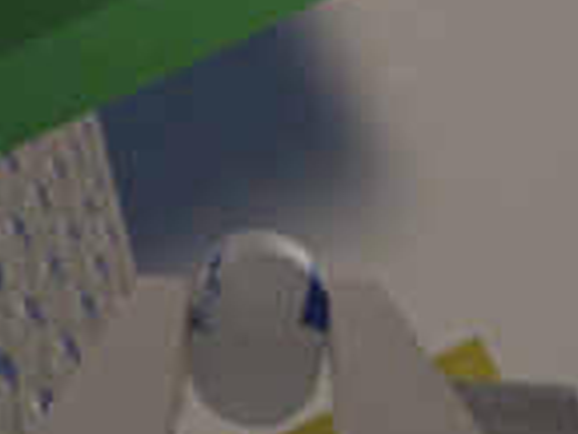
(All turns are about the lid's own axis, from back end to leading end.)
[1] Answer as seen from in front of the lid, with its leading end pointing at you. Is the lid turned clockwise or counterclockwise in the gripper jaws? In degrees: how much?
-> counterclockwise, 16 degrees
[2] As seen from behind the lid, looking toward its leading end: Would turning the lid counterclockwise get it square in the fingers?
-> yes
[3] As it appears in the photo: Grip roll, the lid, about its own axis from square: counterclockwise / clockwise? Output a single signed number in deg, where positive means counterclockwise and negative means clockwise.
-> -16
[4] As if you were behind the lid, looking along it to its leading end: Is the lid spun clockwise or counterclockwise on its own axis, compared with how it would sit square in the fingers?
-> clockwise
